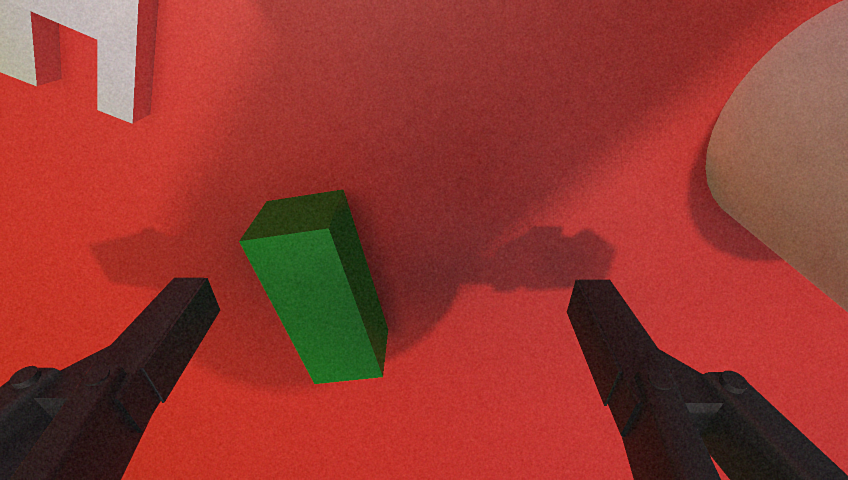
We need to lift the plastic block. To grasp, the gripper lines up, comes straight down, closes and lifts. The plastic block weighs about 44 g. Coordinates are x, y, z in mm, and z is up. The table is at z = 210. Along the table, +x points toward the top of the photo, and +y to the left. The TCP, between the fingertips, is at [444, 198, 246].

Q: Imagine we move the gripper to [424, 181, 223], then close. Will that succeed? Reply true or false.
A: false

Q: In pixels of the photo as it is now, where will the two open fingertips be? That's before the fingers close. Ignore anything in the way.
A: [305, 294] and [589, 295]
